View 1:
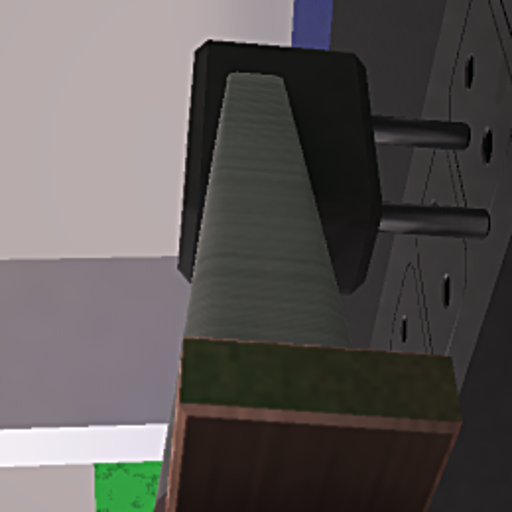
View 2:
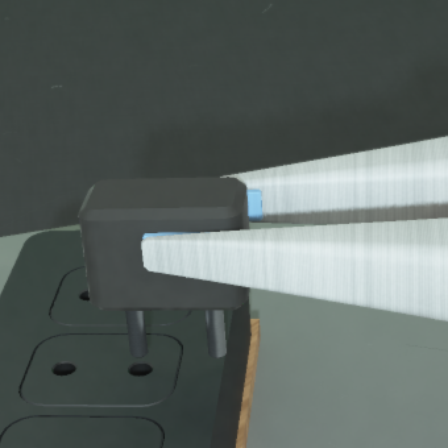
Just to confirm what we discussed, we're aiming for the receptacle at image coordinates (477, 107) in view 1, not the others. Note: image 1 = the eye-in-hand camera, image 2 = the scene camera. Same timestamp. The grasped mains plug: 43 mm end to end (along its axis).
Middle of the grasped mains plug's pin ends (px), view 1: [476, 179]
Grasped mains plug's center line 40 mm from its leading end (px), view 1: [206, 156]
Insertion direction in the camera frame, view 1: [1.00, 0.05, 0.03]
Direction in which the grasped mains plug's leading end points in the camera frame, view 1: [1.00, 0.08, 0.05]
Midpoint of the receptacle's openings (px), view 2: [102, 368]
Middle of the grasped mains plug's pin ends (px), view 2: [178, 354]
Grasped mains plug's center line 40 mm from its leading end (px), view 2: [163, 204]
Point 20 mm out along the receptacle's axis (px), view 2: [92, 299]
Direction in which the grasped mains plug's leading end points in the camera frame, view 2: [0.09, 0.88, 0.46]
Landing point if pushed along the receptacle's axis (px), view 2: [179, 365]
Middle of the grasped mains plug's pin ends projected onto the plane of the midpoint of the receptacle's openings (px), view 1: [499, 180]
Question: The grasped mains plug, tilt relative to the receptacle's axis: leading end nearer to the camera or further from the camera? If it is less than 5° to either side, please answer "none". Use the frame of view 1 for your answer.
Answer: none
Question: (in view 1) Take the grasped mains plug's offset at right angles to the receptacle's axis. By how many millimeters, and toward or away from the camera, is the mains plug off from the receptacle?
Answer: 15.3 mm toward the camera.
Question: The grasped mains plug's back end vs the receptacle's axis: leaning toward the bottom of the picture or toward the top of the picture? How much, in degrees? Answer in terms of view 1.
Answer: Up, 1.7°
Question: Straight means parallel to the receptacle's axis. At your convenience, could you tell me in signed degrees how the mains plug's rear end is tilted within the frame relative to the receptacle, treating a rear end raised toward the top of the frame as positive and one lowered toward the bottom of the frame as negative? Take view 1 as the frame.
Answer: +1.7°
